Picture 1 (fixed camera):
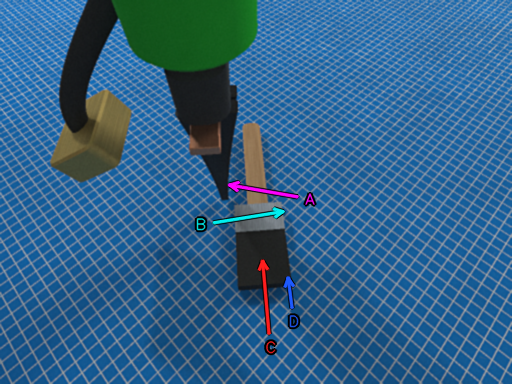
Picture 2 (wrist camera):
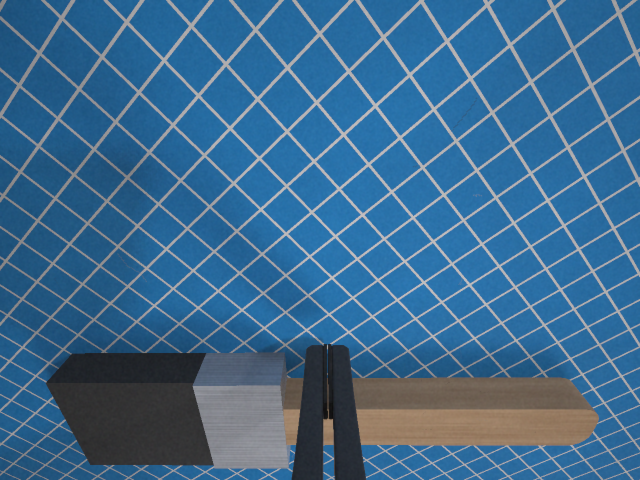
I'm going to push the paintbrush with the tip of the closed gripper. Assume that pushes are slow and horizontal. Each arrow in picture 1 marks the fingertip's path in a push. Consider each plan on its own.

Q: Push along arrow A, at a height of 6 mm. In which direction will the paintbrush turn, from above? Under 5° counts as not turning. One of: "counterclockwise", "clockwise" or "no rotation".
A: counterclockwise

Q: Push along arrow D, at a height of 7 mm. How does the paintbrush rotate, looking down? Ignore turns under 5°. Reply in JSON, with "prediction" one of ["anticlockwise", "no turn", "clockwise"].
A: {"prediction": "no turn"}

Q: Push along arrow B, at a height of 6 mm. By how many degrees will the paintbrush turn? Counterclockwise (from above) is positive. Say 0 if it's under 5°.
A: 19
